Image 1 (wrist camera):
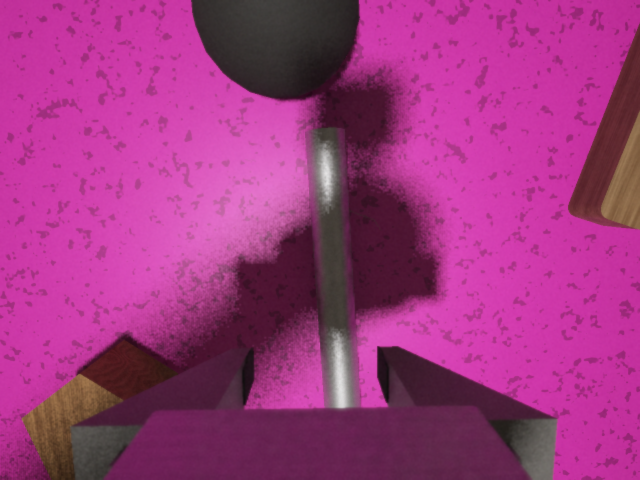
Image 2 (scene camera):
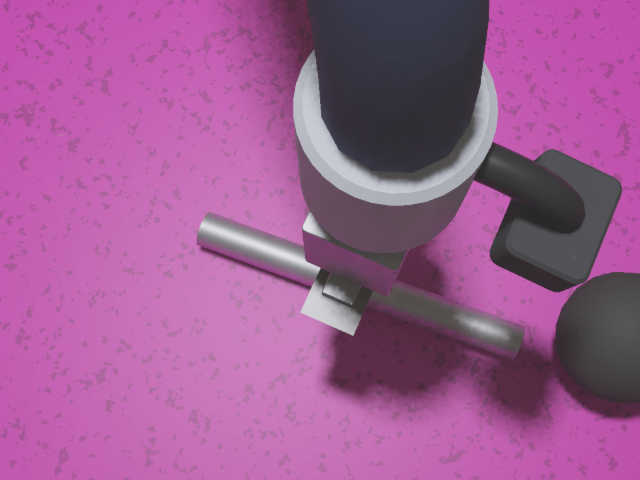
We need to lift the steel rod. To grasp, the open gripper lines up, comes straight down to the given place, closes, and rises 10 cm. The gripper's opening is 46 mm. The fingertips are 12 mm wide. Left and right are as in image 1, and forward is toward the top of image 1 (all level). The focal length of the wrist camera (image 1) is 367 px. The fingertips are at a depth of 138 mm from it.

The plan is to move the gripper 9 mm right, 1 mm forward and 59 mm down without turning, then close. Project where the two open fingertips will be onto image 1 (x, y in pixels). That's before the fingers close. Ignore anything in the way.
(288, 310) and (374, 309)

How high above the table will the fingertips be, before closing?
9 mm

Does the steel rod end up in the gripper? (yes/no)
yes
